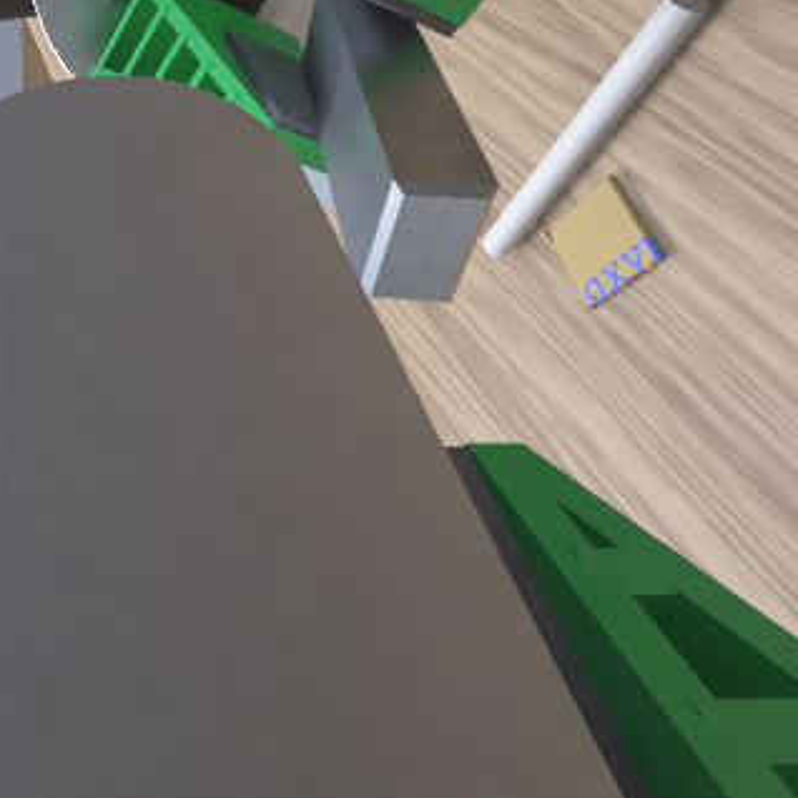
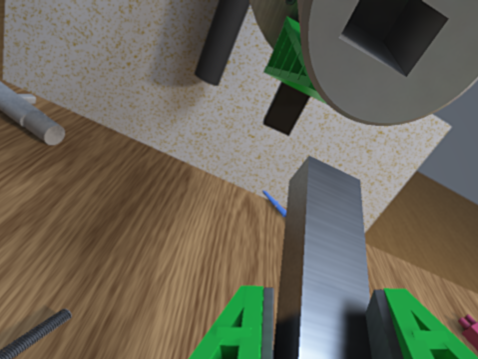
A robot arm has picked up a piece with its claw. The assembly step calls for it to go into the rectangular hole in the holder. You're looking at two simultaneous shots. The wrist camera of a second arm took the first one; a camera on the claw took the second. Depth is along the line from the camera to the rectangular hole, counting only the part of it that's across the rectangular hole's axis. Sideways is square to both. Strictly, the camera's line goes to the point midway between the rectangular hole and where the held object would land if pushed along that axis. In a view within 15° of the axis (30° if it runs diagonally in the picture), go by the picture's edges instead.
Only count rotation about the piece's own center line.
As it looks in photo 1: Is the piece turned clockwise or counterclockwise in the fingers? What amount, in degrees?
counterclockwise, 26°
